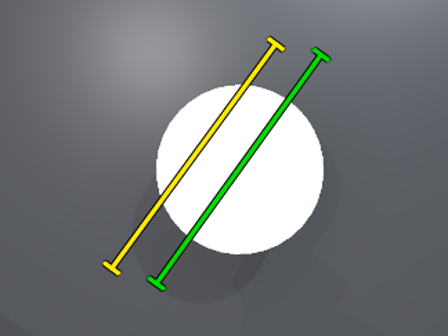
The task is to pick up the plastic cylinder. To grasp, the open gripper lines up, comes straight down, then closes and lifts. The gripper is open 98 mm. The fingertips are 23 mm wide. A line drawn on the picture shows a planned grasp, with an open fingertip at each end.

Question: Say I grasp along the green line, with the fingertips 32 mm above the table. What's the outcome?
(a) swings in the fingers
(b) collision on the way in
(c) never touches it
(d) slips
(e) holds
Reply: e
